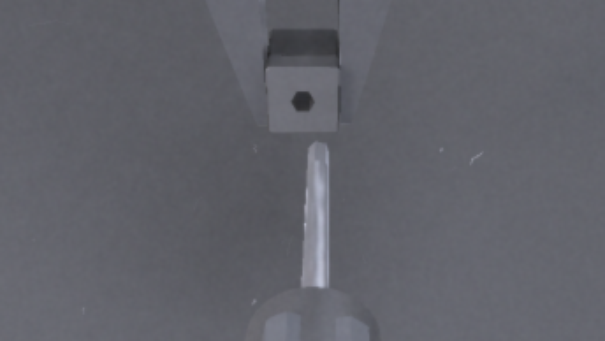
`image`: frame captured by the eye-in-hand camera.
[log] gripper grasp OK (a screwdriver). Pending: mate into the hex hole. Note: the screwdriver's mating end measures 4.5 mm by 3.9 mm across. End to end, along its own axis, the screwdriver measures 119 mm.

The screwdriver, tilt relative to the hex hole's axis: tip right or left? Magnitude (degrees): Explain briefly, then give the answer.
Tip at (318, 150)
50 mm back along its center line: (315, 276)
If it were straight, that would be at (318, 287)
The difference has a component of 3.4 px left
At about 5.82 px/mm, that's 3.4 / 5.82 = 0.6 mm
Its back end leans asin(0.6 / 50) = 1° that way, so its tip points right
Final answer: 1° right
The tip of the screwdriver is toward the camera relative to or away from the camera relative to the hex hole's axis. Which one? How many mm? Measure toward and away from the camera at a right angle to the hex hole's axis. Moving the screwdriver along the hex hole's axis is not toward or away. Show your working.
Tip at (318, 150), hex hole at (302, 101)
Gap along the axis ≈ 11.0 mm
Pushed straight in, it lands at (318, 127)
Its miss has a component of 25.1 px away from the camera
Scale that way ≈ 4.19 px/mm
Offset = 25.1 / 4.19 = 6.0 mm
Final answer: 6.0 mm away
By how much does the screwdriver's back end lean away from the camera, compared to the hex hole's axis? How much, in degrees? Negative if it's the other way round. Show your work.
Tip at (318, 150)
50 mm back along its center line: (315, 276)
If it were straight, that would be at (318, 287)
The difference has a component of 10.7 px toward the camera
At about 4.71 px/mm, that's 10.7 / 4.71 = 2.3 mm
Its back end leans asin(2.3 / 50) = 3° that way, so its tip points away from the camera
Final answer: -3
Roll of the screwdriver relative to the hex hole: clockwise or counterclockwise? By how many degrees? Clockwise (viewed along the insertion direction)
12° clockwise
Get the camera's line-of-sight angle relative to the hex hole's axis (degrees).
24
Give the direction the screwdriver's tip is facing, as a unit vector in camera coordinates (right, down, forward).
[0.00, -0.63, 0.78]
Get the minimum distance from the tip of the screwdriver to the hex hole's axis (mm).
7.0
